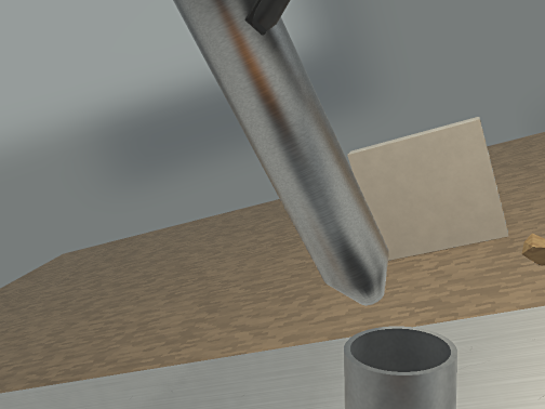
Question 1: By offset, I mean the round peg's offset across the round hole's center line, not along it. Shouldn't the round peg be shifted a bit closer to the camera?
Yes

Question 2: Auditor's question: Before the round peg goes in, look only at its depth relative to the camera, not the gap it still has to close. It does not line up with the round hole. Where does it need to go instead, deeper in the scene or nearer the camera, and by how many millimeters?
Nearer the camera, 15.4 mm

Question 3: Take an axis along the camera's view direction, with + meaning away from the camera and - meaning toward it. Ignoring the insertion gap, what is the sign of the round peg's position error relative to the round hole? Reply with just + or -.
+

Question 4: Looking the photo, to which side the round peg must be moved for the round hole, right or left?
Right

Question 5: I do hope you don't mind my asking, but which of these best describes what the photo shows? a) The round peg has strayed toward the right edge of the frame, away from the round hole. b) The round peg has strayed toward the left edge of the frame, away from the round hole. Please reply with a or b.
b

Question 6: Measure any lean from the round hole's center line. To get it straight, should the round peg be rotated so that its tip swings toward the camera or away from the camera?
Toward the camera

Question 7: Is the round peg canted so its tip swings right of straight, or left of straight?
Right
